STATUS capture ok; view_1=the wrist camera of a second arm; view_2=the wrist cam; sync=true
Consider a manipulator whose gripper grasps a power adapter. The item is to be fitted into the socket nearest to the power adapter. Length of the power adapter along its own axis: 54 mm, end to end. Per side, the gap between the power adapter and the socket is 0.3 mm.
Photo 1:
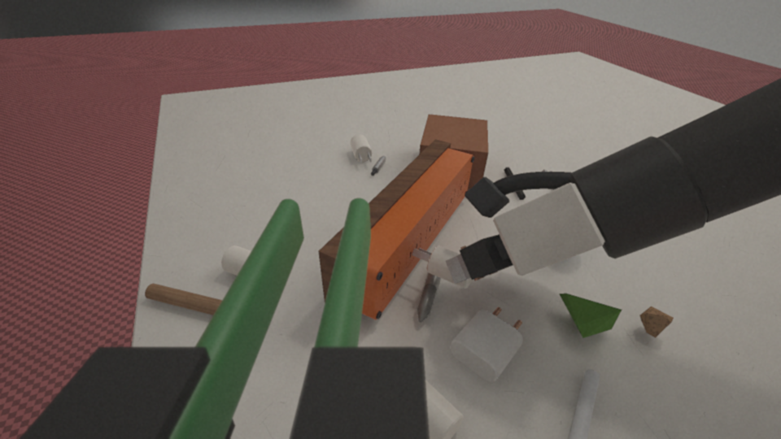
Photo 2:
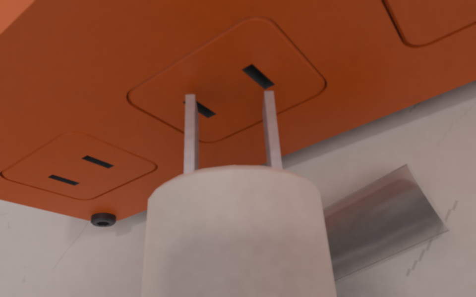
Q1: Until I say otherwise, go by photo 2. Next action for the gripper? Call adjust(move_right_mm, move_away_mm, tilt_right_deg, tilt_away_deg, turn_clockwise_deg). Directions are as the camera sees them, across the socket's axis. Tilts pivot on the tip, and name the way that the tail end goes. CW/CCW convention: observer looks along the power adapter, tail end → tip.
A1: adjust(-0.2, -0.1, 2, -1, -36)
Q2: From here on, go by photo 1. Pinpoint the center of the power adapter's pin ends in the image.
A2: [415, 251]
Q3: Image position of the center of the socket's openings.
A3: [413, 250]
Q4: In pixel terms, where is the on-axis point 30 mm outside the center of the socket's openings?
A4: [444, 262]
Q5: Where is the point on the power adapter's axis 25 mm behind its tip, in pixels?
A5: [440, 261]
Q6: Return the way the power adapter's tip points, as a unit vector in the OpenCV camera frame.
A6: [-0.85, -0.34, 0.40]
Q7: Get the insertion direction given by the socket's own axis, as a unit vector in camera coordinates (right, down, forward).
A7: [-0.87, -0.32, 0.36]
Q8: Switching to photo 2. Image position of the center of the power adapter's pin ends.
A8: [230, 102]
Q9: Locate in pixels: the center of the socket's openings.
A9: [228, 93]
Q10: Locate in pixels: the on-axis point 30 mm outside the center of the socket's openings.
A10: [244, 274]
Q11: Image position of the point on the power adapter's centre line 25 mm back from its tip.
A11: [236, 251]
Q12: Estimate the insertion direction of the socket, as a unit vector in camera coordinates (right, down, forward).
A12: [-0.09, -0.87, 0.49]
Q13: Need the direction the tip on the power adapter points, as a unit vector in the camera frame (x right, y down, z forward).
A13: [-0.05, -0.88, 0.48]
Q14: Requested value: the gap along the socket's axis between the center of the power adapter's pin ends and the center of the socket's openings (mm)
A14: 1.8 mm
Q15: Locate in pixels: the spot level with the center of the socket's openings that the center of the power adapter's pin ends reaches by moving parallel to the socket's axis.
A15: [229, 93]
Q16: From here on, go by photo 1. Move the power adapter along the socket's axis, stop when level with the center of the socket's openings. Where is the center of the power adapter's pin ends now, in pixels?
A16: [413, 250]
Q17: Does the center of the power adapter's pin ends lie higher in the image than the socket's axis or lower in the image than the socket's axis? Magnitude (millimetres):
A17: lower, 0.1 mm
